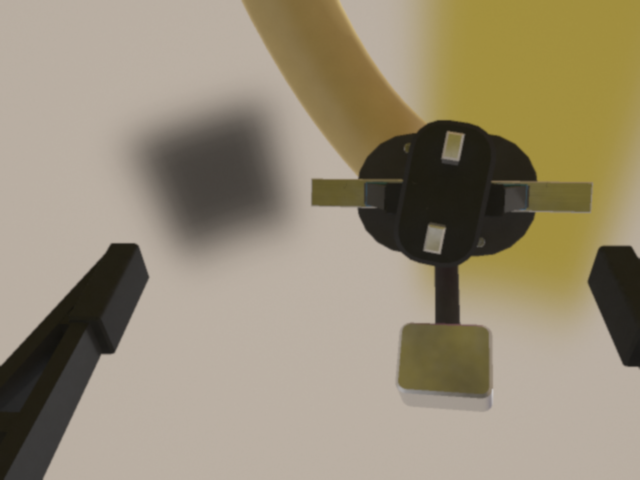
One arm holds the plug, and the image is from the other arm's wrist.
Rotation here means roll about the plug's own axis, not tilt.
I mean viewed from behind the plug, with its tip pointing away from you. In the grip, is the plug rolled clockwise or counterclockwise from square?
counterclockwise
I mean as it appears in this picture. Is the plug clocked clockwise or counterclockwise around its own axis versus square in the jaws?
clockwise
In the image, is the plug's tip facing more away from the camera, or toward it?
toward
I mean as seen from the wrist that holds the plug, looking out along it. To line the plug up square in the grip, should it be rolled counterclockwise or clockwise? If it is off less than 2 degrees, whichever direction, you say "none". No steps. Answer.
clockwise
